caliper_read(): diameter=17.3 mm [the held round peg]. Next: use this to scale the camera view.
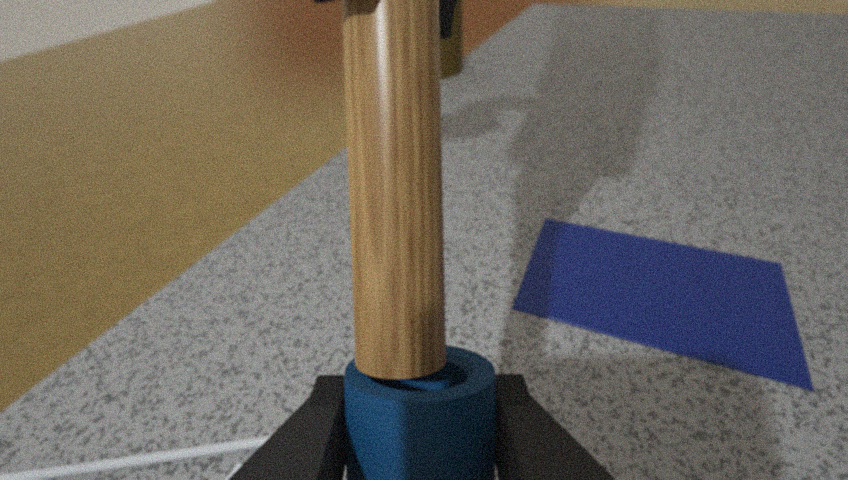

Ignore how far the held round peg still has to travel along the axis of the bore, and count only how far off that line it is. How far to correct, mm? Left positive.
-4 mm
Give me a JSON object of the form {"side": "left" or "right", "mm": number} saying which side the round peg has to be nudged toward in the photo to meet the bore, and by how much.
{"side": "right", "mm": 4}
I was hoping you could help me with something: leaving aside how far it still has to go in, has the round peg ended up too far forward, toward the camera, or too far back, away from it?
back
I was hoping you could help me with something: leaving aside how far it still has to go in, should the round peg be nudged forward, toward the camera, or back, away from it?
forward
